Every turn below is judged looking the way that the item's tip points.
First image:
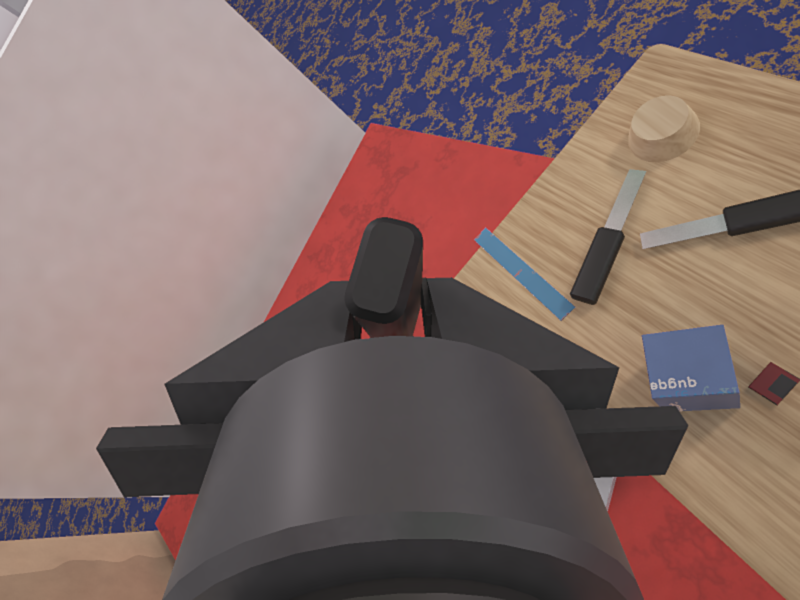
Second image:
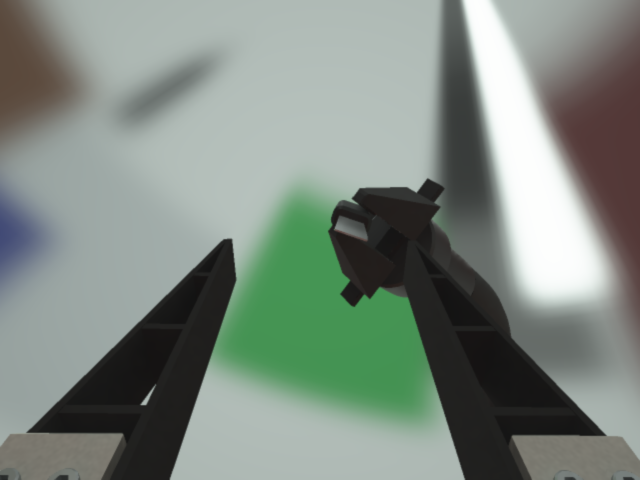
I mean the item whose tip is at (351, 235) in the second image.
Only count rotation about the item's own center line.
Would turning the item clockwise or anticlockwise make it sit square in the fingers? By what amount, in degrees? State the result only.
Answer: Anticlockwise, 17.5°
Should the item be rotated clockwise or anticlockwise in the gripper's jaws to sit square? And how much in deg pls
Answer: Anticlockwise, 17.5°
